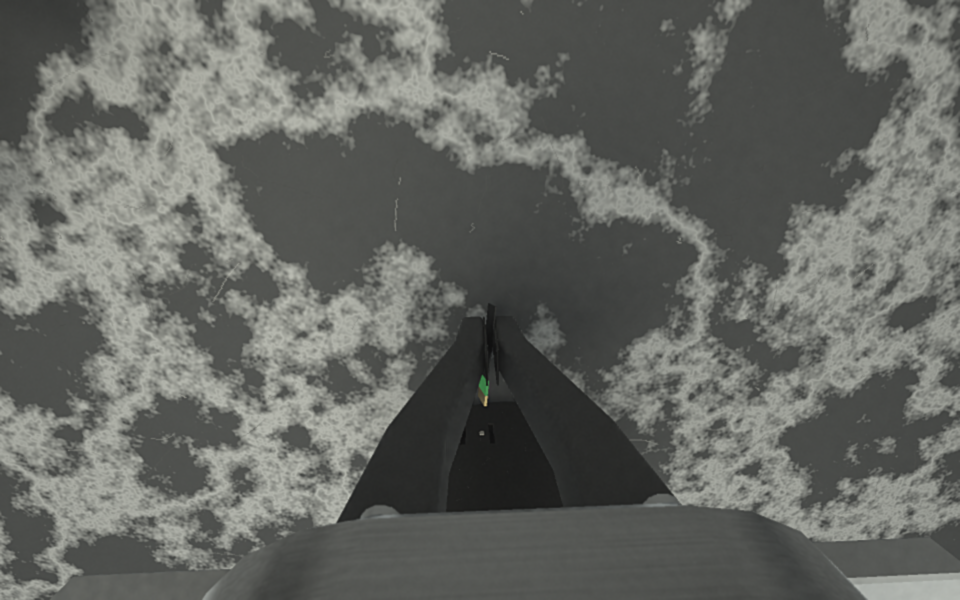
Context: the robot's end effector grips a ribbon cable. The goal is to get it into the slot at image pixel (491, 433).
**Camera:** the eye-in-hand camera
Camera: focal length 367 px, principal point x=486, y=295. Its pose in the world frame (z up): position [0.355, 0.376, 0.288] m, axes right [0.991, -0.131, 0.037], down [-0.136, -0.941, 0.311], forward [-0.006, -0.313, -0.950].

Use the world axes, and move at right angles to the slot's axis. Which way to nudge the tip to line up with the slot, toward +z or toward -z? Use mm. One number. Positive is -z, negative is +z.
-2
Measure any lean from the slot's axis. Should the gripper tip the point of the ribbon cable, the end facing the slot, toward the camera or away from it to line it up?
Away from it
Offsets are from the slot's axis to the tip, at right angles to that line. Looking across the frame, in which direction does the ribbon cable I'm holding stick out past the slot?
To the left.
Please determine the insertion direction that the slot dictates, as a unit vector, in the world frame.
[-0.12, -0.99, 0.00]
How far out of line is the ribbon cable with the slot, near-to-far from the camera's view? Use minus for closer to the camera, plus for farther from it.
+2 mm
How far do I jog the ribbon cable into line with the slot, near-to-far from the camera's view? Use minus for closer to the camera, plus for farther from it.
-2 mm
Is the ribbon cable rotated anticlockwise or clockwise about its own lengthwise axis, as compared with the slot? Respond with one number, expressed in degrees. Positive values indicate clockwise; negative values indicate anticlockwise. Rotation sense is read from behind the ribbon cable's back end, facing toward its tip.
-11.9
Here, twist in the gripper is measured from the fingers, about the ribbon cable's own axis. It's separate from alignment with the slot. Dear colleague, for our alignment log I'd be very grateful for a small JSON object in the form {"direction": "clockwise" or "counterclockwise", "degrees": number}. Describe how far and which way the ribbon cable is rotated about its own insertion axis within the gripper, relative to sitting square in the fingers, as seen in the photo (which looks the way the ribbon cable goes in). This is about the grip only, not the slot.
{"direction": "counterclockwise", "degrees": 12.7}
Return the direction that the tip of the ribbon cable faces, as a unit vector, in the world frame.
[-0.24, -0.95, 0.22]
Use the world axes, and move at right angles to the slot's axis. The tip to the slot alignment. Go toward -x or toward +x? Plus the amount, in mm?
+x, 4 mm
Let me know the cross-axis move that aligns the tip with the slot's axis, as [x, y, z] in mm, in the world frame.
[3.6, -0.4, 1.8]
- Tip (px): x=482, y=400
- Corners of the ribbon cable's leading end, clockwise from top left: x=477, y=395, x=479, y=395, x=486, y=406, x=484, y=406
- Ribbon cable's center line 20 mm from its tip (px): x=487, y=352
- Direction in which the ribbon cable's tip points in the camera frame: [-0.10, 0.99, 0.08]
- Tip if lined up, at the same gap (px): x=491, y=403
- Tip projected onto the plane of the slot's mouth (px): x=482, y=430
